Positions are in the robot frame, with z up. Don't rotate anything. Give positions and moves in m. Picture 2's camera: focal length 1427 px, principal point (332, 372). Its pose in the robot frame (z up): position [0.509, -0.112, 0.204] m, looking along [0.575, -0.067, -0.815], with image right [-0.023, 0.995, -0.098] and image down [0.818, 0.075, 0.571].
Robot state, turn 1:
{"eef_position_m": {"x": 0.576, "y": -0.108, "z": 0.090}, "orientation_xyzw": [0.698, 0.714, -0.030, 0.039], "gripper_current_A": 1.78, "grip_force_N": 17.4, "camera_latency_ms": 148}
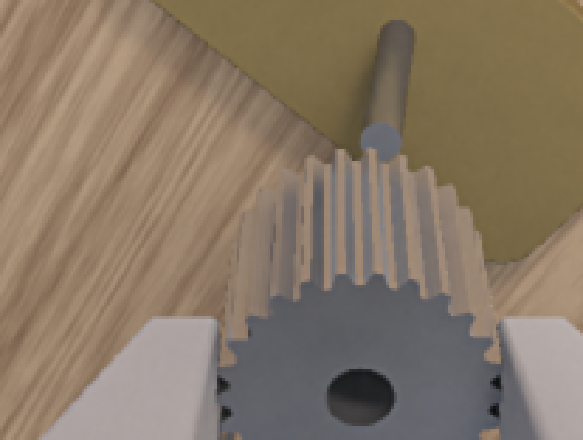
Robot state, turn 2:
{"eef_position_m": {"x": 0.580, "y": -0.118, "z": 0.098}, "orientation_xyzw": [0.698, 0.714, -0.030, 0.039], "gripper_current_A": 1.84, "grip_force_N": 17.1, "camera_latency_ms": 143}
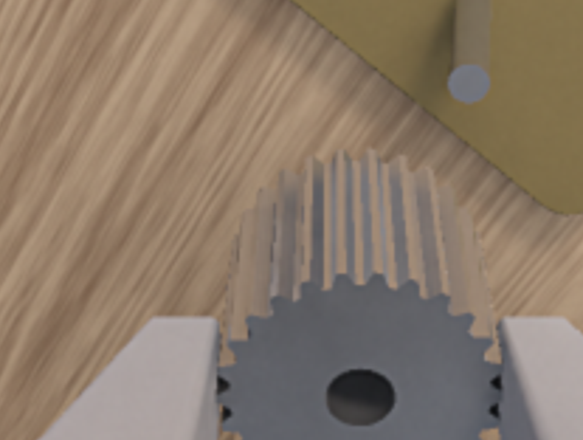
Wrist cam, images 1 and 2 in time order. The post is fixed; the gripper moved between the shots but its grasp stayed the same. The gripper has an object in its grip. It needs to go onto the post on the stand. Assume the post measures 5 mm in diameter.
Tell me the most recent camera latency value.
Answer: 143 ms
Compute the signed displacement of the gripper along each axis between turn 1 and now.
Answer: {"x": 0.004, "y": -0.010, "z": 0.008}
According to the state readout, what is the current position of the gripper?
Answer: {"x": 0.580, "y": -0.118, "z": 0.098}
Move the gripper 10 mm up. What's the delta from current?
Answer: {"x": 0.000, "y": 0.000, "z": 0.010}
